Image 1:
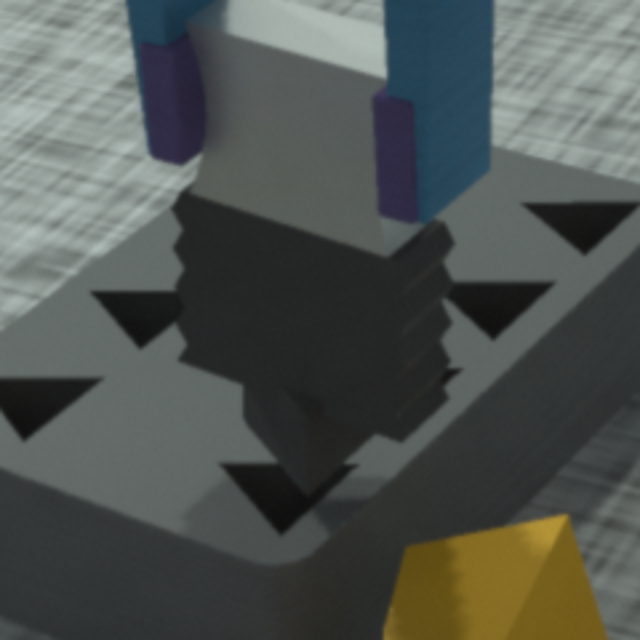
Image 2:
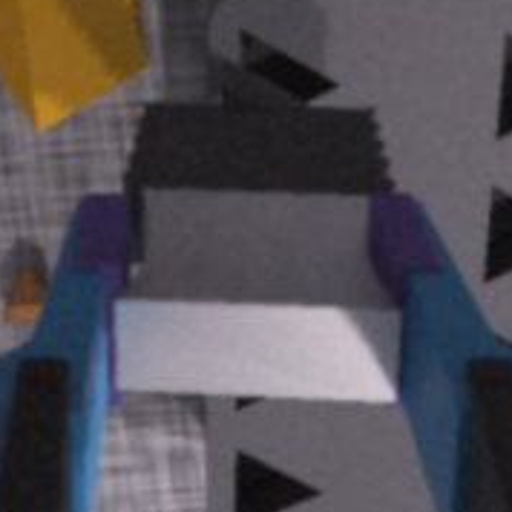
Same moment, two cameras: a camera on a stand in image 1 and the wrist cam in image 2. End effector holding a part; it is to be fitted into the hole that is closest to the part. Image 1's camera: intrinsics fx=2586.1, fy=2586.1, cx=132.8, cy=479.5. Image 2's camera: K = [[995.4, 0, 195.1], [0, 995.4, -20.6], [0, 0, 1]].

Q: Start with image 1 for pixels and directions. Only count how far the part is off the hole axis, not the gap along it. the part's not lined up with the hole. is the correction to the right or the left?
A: to the left
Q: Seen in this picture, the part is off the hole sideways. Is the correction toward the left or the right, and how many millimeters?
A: Toward the left, 5.3 mm
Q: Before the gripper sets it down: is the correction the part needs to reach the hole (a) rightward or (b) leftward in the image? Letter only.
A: b
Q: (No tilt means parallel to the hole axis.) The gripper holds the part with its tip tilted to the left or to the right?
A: The tip is tilted to the left.
